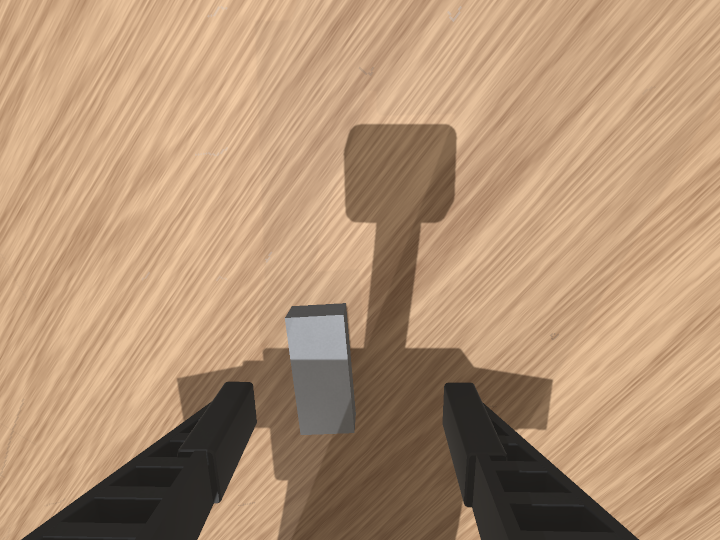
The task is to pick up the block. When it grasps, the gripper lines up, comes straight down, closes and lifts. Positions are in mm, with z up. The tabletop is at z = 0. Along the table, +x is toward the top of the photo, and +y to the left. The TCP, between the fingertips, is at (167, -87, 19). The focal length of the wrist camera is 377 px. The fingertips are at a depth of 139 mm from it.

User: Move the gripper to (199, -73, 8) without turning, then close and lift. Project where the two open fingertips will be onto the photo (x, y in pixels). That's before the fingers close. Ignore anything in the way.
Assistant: (222, 311) and (405, 311)

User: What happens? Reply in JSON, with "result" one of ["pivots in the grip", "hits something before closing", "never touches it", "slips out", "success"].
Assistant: {"result": "success"}

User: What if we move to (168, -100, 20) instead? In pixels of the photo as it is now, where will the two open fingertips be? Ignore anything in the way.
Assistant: (289, 404) and (479, 405)

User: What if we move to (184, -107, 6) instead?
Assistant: (313, 344) and (491, 344)
